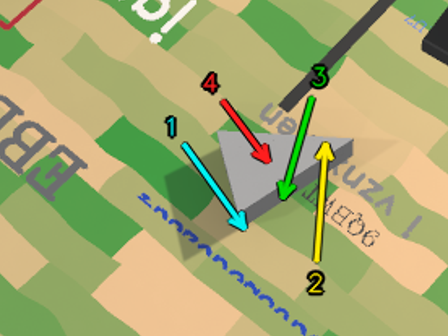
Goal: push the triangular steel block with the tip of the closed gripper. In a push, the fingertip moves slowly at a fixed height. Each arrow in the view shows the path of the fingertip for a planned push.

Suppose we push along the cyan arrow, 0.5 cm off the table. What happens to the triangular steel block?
It slides, and turns counterclockwise by about 15° (seen from above).
